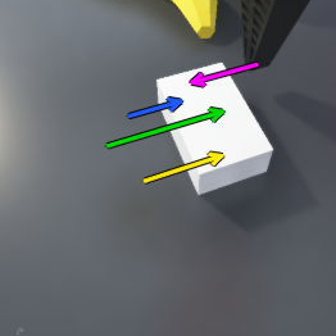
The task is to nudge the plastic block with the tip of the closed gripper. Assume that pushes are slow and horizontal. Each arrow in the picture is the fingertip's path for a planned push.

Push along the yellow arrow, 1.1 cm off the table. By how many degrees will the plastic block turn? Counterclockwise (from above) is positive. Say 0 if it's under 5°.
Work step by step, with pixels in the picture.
The push goes from [145, 180] to [221, 155].
In the picture, it goes mostly right.
The center of mass is at [210, 124].
The push's line passes below the center of mass.
Pushing right, below the center of mass, turns it counterclockwise.
Answer: 28
